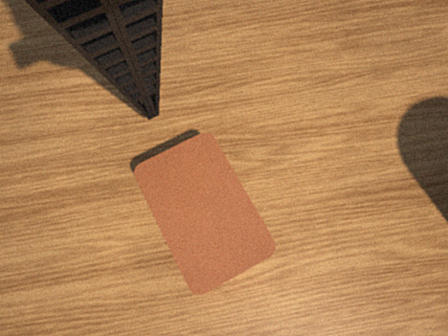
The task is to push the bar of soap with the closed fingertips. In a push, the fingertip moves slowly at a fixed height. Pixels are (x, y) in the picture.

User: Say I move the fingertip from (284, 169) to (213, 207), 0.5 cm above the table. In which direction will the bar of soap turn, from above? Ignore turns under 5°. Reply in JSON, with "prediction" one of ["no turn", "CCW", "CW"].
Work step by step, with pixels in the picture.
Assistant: In the picture, it goes mostly left.
The center of mass is at (203, 211).
The push's line passes through the center of mass.
Pushing left, through the center of mass, slides it with almost no turn.
Answer: {"prediction": "no turn"}
